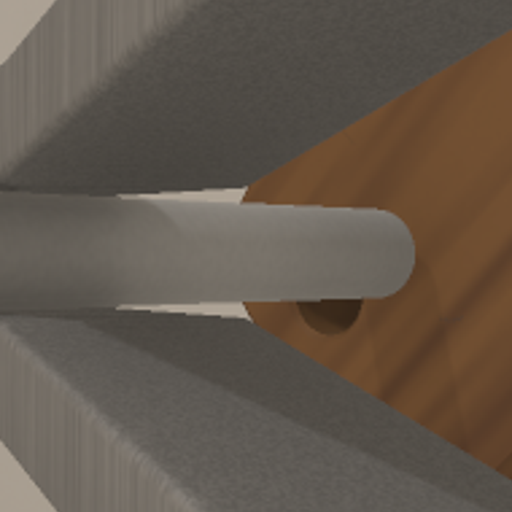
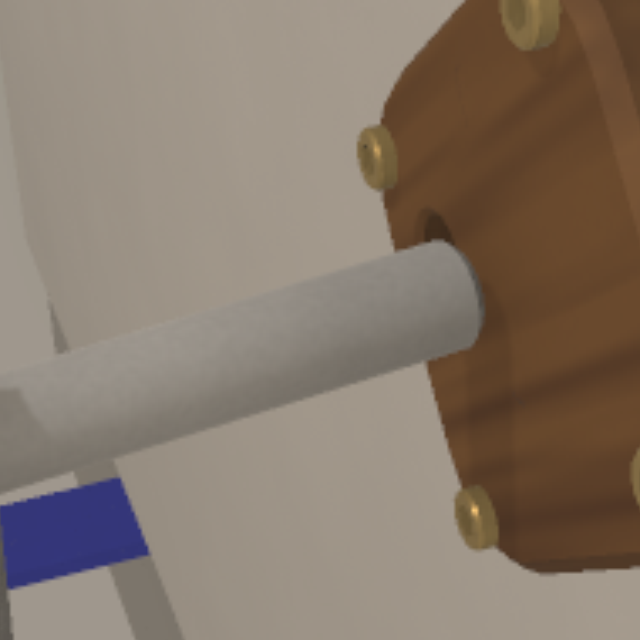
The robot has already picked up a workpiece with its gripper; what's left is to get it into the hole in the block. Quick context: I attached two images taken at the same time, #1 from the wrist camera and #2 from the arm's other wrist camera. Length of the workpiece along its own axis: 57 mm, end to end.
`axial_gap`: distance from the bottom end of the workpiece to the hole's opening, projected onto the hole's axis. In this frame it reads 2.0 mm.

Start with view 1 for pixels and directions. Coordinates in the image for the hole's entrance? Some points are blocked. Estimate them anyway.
(324, 292)

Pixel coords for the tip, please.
(380, 253)

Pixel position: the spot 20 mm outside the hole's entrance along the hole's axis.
(184, 296)

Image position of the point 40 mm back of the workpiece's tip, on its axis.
(93, 251)

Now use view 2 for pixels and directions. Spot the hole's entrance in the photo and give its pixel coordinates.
(438, 267)

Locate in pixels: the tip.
(461, 291)

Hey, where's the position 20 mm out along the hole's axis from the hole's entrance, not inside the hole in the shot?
(203, 325)

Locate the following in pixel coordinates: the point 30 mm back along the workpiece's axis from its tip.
(92, 405)

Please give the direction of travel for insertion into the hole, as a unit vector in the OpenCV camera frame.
[0.97, -0.24, 0.05]

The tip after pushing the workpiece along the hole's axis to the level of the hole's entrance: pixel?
(486, 285)

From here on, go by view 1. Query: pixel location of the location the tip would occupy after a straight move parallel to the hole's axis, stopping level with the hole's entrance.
(393, 253)

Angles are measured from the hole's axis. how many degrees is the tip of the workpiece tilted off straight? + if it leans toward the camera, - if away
-5°

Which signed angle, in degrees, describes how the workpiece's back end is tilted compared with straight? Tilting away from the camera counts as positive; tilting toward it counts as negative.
-5°

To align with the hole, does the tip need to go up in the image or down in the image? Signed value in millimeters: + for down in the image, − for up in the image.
3.8

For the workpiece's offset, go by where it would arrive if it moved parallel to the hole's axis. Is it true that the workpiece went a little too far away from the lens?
No

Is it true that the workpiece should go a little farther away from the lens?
Yes
